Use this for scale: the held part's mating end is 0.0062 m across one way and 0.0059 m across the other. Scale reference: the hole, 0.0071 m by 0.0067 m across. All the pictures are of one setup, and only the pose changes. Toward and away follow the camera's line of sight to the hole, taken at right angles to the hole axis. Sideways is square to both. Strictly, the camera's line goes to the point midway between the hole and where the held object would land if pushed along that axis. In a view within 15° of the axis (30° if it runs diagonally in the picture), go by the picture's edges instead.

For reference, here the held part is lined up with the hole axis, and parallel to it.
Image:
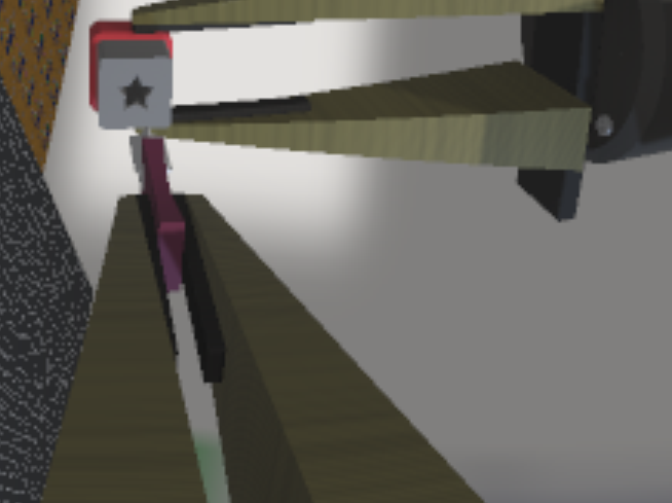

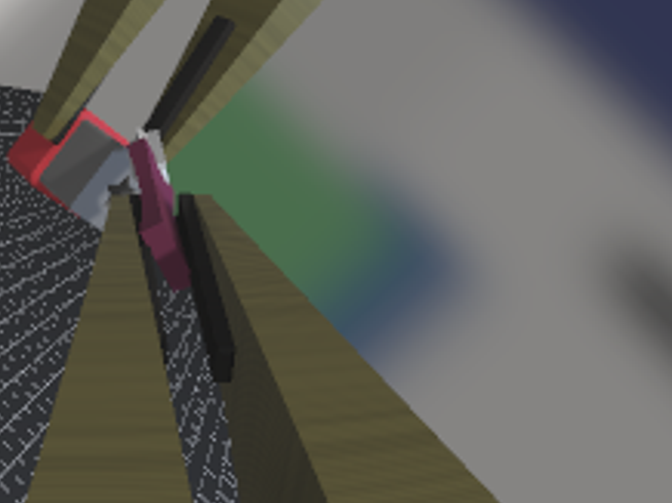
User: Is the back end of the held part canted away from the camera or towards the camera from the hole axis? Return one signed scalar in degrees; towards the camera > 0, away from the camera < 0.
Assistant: 23
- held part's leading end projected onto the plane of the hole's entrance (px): (137, 136)

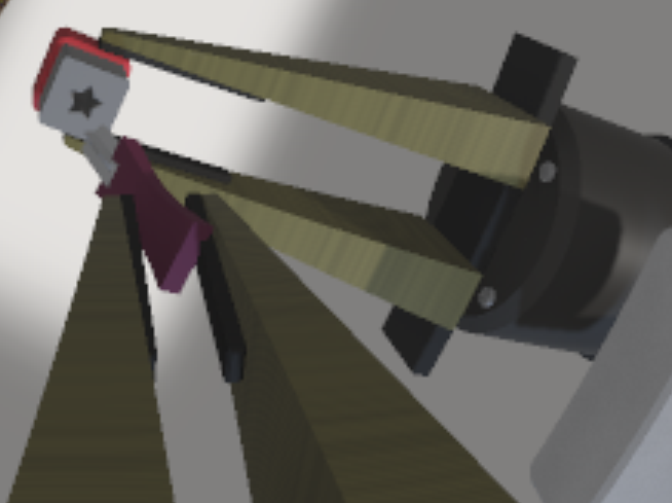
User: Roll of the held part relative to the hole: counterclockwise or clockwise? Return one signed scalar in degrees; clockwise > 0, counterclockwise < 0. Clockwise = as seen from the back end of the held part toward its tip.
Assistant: 1
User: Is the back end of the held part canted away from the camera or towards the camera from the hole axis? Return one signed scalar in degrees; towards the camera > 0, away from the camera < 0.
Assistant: -9
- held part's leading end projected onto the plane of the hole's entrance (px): (87, 95)

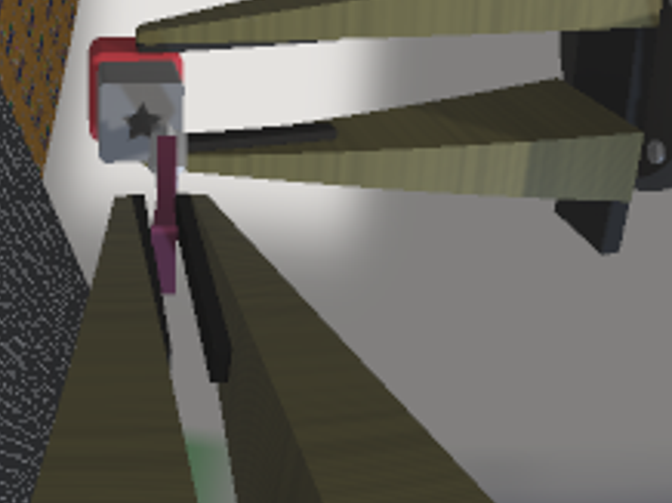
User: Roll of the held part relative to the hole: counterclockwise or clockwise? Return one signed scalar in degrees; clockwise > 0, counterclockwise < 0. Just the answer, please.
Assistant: -3
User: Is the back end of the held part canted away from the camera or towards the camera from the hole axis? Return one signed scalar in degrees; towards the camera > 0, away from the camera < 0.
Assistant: 0
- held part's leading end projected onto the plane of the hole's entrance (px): (167, 131)

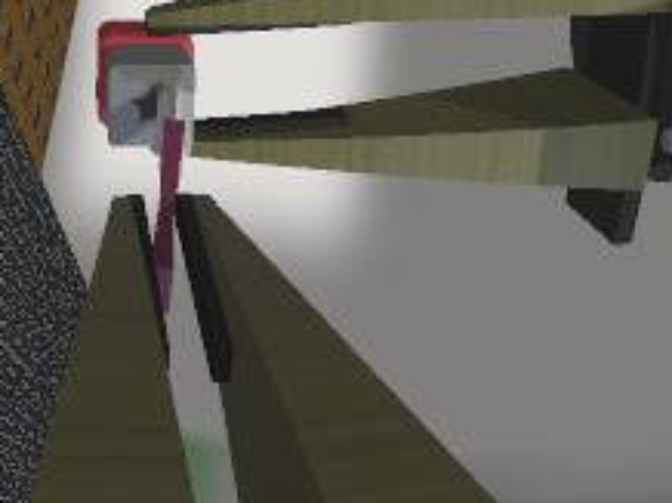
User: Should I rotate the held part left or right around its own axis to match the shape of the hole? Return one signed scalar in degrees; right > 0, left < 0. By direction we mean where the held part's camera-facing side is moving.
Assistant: 0
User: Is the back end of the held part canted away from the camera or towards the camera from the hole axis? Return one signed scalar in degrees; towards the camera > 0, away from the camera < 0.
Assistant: -18
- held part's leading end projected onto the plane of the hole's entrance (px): (175, 92)

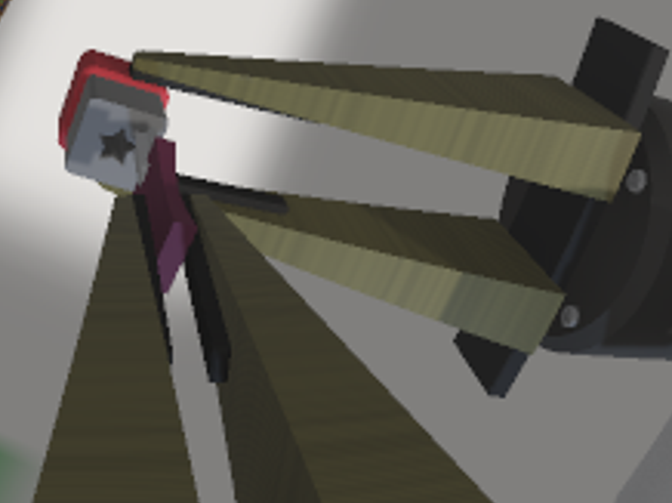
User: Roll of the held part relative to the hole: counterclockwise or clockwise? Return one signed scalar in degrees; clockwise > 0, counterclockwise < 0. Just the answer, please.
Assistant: 0
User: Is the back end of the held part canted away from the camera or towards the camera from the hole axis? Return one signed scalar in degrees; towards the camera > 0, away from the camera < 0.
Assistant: 0
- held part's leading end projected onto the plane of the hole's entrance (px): (147, 137)

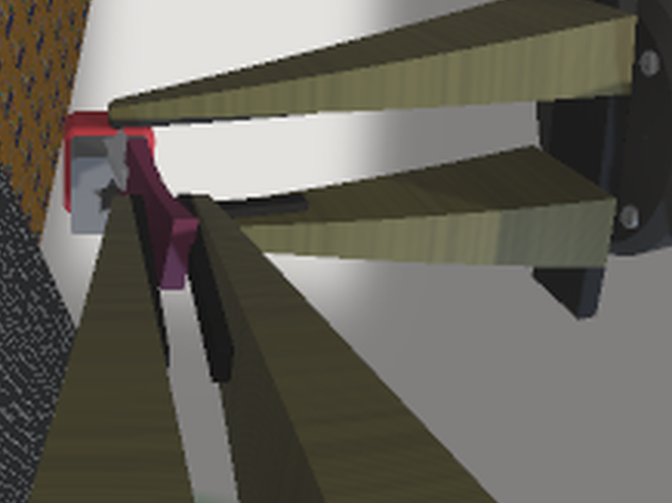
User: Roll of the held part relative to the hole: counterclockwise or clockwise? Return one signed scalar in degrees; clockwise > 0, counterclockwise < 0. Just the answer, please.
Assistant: 7
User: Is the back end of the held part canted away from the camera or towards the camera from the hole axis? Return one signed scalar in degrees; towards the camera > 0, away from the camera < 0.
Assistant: -4
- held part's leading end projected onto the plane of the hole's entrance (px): (117, 140)

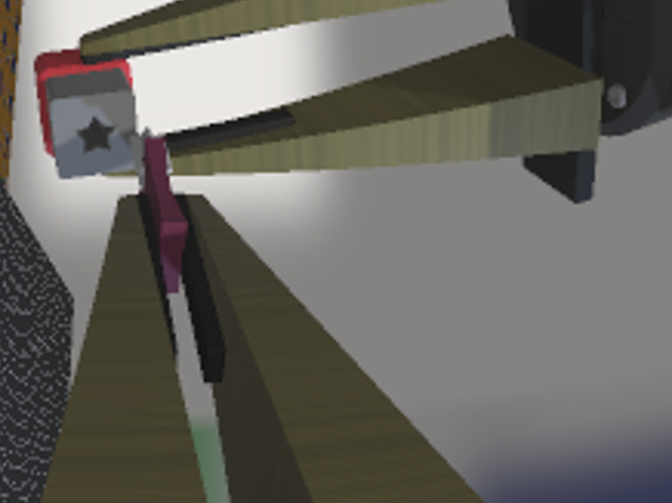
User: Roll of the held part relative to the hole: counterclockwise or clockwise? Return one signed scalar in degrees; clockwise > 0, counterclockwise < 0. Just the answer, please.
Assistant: 9
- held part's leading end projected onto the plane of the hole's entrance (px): (145, 139)
